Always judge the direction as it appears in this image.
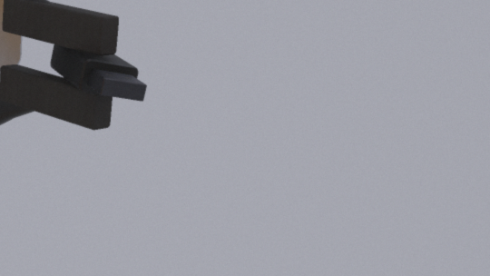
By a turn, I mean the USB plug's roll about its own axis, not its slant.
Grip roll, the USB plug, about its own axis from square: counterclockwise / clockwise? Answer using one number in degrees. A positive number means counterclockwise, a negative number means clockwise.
-8
